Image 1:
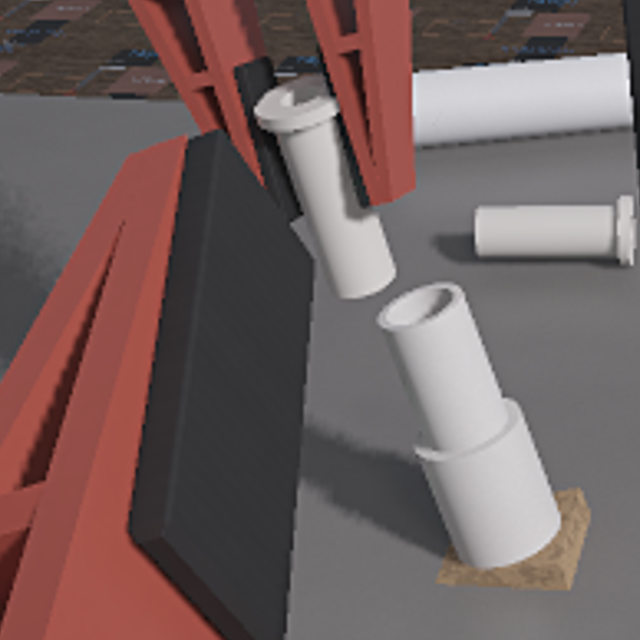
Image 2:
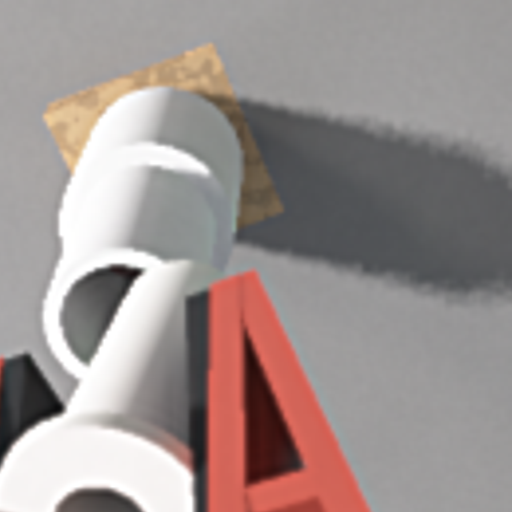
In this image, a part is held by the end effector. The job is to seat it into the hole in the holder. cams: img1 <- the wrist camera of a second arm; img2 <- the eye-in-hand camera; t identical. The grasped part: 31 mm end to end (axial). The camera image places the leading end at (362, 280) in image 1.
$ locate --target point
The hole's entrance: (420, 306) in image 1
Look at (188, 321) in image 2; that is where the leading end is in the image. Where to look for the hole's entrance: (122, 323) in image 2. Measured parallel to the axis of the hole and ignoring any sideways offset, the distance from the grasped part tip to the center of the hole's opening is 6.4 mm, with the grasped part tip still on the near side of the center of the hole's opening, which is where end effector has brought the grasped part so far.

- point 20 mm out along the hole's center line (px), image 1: (374, 189)
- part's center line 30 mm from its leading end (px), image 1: (303, 103)
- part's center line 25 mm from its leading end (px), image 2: (123, 478)
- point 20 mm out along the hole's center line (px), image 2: (90, 439)
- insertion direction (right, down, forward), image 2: [0.07, -0.51, 0.86]
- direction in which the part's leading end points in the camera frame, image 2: [0.17, -0.49, 0.86]
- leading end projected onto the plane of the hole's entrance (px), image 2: (194, 289)
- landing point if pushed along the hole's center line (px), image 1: (376, 316)
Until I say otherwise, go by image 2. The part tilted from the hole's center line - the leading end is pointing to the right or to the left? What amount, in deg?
right, 6 degrees
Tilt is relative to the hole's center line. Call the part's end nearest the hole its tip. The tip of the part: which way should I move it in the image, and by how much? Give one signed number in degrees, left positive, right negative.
6°
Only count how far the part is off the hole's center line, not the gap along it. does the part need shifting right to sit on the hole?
no
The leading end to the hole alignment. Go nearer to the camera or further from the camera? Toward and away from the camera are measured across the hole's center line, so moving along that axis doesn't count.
further
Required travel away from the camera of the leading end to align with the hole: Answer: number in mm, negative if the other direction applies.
+4.6
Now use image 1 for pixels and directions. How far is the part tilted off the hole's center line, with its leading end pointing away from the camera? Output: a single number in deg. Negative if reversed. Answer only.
+5
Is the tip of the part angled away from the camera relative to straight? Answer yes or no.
yes
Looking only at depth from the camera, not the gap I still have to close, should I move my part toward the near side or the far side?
Toward the near side.
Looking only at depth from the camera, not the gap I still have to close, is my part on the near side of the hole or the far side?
It's on the far side.
